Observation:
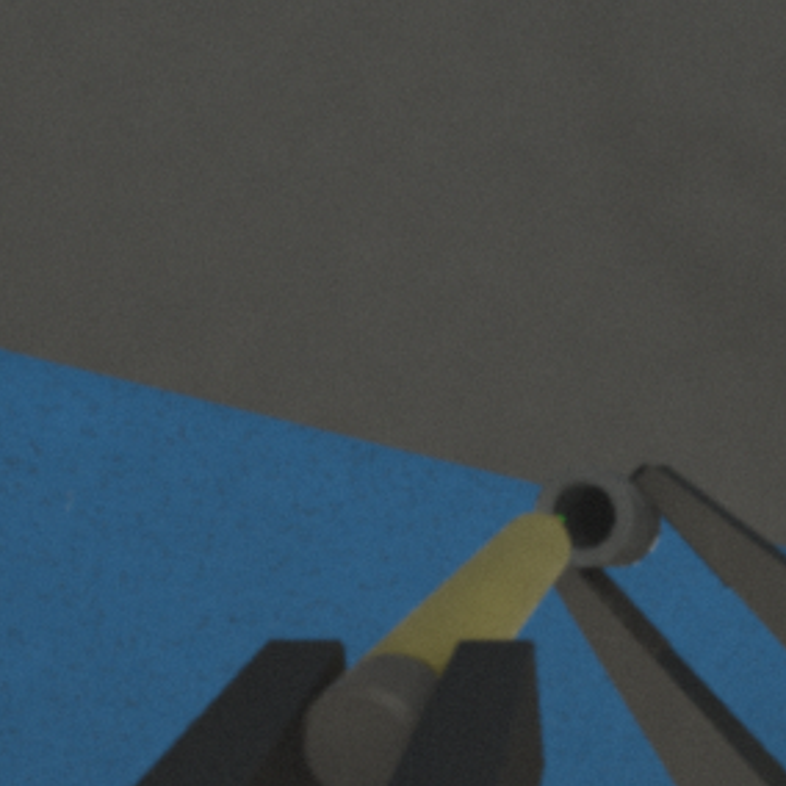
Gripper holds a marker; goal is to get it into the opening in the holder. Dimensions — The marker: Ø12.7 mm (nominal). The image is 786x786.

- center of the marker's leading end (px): [559, 519]
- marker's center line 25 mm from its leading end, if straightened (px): [512, 513]
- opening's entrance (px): [581, 515]
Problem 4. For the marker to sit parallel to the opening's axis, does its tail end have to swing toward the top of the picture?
yes
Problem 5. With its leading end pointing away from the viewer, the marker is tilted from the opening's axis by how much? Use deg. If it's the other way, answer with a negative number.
+12.4
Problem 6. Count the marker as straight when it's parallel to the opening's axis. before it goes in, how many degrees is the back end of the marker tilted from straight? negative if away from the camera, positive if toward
+12.4°
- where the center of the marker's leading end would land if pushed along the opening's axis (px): [560, 519]
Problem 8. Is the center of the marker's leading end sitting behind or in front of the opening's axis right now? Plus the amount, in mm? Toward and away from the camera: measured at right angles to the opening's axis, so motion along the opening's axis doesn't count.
4.4 mm behind
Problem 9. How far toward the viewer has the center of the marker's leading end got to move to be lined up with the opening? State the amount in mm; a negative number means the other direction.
+4.4
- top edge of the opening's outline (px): [586, 482]
